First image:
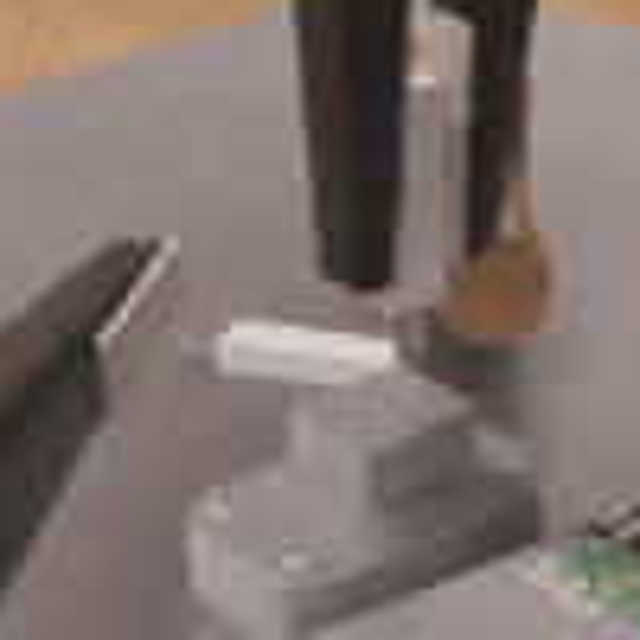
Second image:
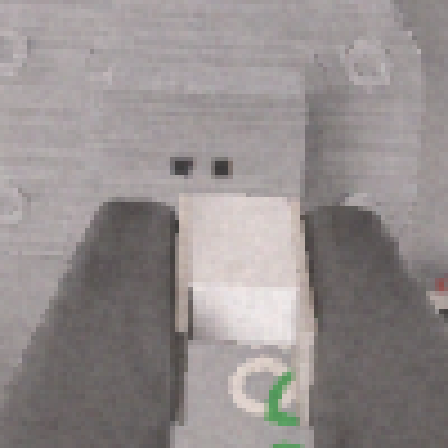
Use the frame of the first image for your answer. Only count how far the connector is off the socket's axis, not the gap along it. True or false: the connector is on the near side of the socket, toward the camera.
False
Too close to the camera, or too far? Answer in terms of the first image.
Too far.
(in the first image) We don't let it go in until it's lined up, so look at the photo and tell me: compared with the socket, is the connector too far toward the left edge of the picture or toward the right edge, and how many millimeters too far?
Toward the right edge, 2.8 mm
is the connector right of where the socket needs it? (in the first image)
yes
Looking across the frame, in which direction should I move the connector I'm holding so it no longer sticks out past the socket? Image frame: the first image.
To the left.
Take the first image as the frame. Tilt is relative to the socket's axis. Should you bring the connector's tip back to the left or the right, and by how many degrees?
The left, 3°
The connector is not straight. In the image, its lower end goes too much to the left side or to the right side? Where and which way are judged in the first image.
right
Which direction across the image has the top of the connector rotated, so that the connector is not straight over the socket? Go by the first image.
Left
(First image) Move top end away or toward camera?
toward
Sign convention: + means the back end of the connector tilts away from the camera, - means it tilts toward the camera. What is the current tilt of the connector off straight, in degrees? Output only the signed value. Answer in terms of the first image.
+3
